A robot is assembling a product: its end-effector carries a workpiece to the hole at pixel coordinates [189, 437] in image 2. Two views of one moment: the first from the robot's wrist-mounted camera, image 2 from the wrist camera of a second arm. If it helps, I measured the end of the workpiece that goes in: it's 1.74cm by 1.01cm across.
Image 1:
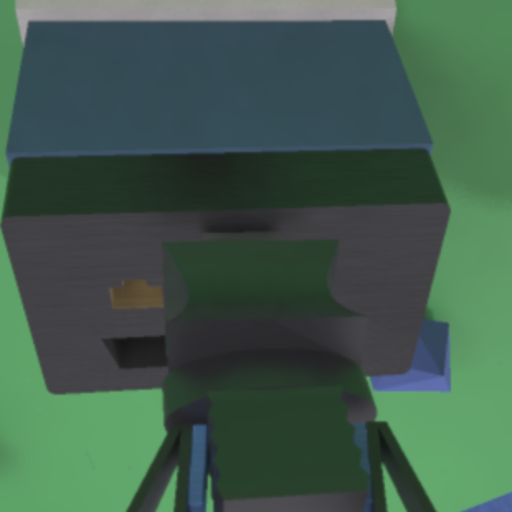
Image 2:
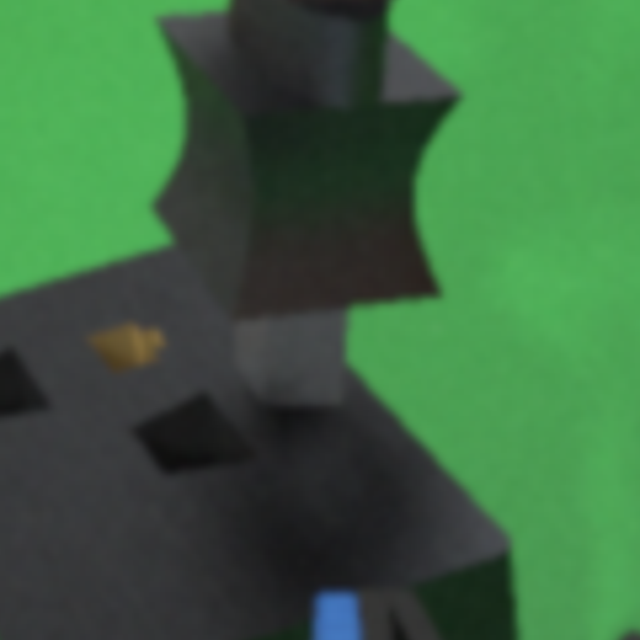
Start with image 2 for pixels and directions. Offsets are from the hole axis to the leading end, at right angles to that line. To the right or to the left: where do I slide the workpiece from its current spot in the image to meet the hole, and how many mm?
To the left, 13 mm

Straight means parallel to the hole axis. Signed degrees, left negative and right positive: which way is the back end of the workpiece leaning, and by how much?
+10°

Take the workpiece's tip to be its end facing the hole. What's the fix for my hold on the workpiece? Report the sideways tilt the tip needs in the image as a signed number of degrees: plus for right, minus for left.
10°

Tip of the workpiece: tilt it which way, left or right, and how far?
10° to the right

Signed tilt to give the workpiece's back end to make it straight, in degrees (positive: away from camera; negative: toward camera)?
-2°

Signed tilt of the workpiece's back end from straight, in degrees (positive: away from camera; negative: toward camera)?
+2°

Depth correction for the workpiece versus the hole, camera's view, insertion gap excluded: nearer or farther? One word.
nearer

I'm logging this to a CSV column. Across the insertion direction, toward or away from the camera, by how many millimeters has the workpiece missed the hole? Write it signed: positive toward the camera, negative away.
-7

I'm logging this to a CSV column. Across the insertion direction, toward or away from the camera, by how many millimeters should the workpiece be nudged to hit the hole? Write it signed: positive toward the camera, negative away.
7
